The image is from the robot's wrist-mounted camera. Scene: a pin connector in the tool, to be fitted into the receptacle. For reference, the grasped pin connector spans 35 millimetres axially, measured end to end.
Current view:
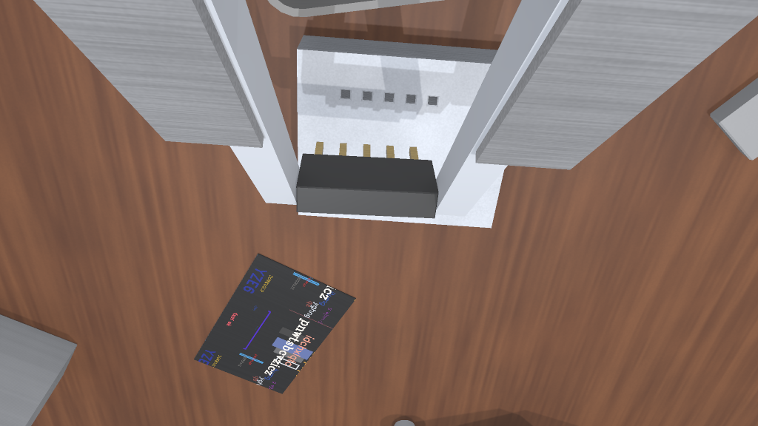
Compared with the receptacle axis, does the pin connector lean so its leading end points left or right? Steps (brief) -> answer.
Leading end at (366, 147)
30 mm back along its center line: (367, 193)
If it were straight, that would be at (363, 192)
The difference has a component of 4.1 px right
At about 3.35 px/mm, that's 4.1 / 3.35 = 1.2 mm
Its tail end leans asin(1.2 / 30) = 2° that way, so its leading end points left
So: left
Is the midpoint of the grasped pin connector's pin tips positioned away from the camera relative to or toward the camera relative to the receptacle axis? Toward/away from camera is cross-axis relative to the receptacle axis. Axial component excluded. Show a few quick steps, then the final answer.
Leading end at (366, 147), receptacle at (389, 98)
Gap along the axis ≈ 20.8 mm
Pushed straight in, it lands at (368, 122)
Its miss has a component of 25.8 px away from the camera
Scale that way ≈ 2.53 px/mm
Offset = 25.8 / 2.53 = 10.2 mm
So: away
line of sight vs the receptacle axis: 21 degrees
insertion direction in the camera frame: [0.02, -0.54, 0.84]
